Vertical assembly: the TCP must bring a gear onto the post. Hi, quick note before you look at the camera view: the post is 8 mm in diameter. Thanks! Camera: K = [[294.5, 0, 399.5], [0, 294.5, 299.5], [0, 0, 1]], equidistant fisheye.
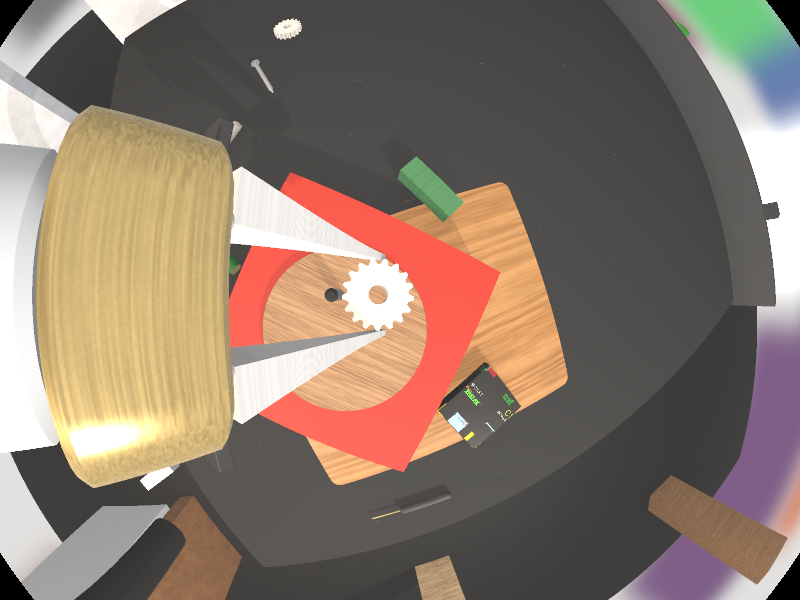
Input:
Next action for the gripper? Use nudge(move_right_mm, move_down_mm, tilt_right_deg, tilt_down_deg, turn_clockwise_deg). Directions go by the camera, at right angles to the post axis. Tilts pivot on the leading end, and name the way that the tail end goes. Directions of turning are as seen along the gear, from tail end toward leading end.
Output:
nudge(-26.0, -0.2, -1, 2, 0)

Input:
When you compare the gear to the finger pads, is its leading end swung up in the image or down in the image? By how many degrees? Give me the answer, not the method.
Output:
Down, 2°

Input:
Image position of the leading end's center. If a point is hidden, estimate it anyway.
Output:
(377, 295)

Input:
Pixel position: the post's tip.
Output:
(330, 294)

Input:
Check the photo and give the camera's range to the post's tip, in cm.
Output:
16.9 cm

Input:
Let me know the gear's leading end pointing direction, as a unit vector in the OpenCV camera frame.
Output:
[-0.14, 0.02, 0.99]

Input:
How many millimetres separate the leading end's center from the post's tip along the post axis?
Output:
Unclear from nearly end-on: about 2 to 20 mm. A look from the side would help.

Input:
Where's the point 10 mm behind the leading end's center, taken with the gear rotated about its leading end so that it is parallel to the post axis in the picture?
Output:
(377, 295)

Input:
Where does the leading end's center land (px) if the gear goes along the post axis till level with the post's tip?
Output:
(376, 295)
